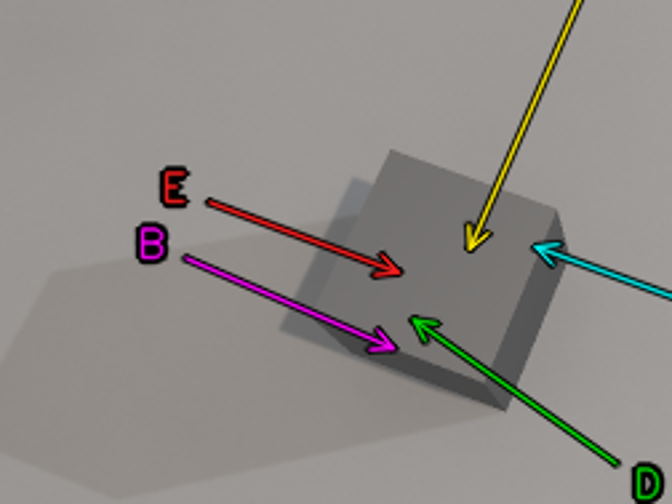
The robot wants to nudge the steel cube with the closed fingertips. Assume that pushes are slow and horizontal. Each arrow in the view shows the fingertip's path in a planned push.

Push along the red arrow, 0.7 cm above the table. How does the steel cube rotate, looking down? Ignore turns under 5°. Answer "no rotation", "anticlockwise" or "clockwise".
no rotation

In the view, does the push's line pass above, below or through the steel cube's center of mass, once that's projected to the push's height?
Through it

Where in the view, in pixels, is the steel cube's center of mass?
(449, 284)

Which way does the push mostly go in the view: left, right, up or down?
right
